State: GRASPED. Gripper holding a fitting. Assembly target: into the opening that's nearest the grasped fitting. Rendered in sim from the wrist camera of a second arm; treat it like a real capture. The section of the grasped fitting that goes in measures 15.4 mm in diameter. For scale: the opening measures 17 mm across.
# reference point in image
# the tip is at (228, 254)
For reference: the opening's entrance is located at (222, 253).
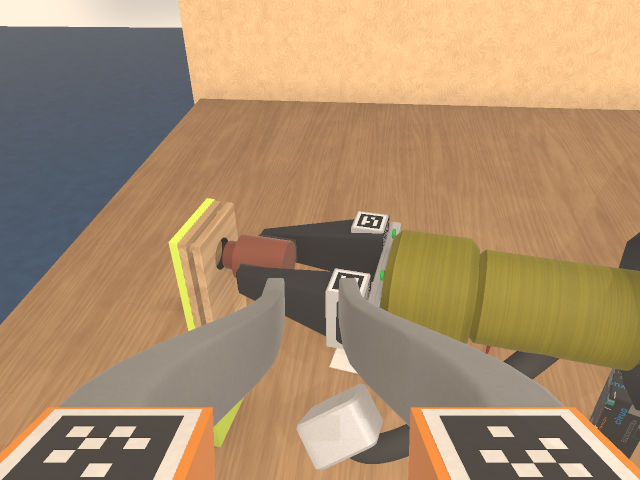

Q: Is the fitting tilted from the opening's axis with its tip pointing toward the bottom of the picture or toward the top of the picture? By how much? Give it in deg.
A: 0°
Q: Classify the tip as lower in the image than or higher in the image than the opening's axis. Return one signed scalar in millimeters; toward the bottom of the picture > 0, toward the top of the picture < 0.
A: 0.0
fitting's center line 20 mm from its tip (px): (263, 259)
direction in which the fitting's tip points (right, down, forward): [-0.96, -0.14, 0.24]
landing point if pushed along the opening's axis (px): (222, 253)
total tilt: 0°
